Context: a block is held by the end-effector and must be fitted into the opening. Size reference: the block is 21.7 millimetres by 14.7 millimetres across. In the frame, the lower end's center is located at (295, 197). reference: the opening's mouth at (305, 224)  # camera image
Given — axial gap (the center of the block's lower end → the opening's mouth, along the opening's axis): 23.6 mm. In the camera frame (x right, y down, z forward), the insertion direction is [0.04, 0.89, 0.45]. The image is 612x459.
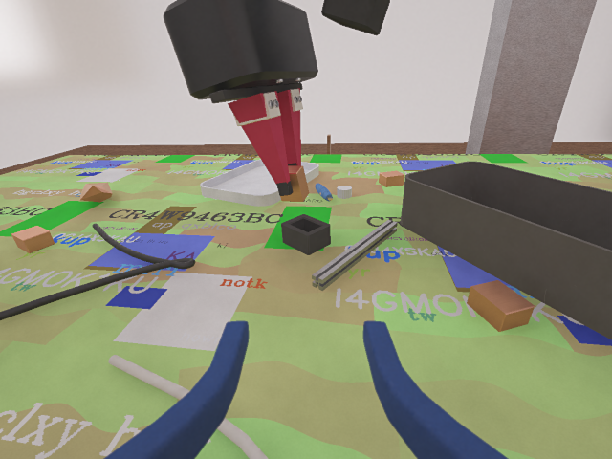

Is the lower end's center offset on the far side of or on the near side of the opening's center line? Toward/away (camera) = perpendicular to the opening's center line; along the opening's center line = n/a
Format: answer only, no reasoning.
far side
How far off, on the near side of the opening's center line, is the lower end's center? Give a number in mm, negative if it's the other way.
-7.8
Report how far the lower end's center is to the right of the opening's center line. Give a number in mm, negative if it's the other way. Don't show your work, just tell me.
-8.0
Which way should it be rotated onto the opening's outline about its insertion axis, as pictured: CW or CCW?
CW
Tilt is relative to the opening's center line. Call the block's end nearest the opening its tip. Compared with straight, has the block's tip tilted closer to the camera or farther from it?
Farther from the camera.
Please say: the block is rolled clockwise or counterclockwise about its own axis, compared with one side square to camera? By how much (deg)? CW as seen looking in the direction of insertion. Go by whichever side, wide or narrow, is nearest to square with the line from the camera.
30.5° clockwise
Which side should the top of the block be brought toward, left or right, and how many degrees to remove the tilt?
Right, 9.6°
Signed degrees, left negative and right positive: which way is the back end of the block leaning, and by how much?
-9.6°
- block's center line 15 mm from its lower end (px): (291, 183)
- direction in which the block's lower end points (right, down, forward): [0.20, 0.79, 0.58]
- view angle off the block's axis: 60.8°
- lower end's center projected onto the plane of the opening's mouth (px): (296, 221)
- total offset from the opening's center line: 11.1 mm
